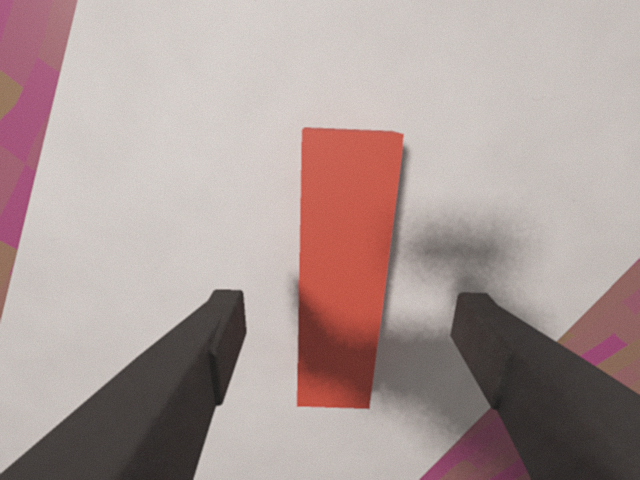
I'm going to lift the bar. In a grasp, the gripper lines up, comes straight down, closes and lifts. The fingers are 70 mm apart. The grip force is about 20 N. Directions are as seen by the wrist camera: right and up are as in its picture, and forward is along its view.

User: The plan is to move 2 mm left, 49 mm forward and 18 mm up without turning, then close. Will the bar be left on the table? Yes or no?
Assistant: No
